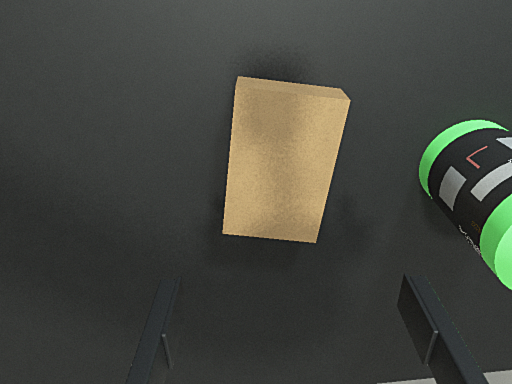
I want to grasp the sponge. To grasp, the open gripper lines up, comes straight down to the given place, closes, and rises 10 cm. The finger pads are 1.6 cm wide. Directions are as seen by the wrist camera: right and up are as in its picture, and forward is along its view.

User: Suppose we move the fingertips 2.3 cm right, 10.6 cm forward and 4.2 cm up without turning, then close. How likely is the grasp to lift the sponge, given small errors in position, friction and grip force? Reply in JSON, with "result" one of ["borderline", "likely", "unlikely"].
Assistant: {"result": "unlikely"}
